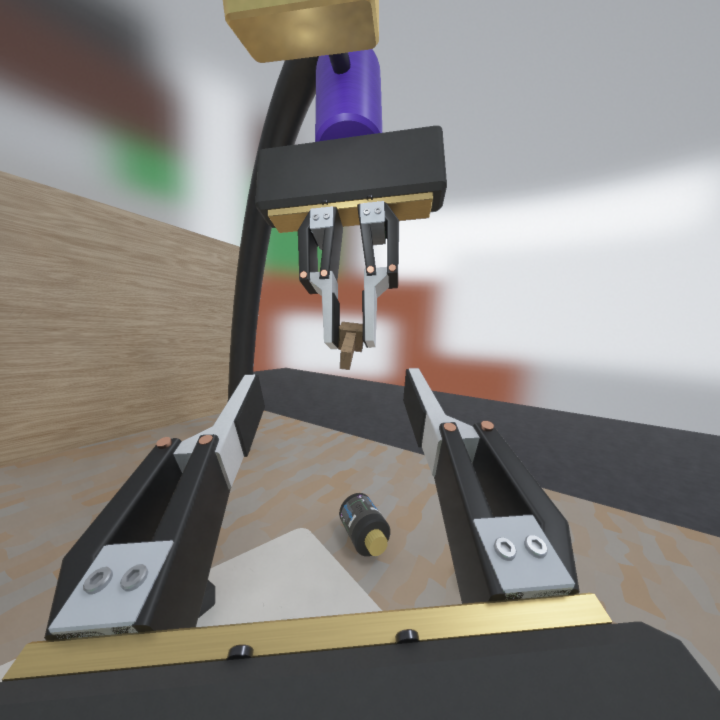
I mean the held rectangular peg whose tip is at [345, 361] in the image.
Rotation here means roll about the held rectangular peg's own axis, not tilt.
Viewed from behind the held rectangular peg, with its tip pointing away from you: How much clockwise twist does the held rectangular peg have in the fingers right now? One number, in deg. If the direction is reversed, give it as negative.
-10
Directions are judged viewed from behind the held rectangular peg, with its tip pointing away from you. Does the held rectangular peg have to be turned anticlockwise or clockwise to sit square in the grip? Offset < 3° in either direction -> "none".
Clockwise
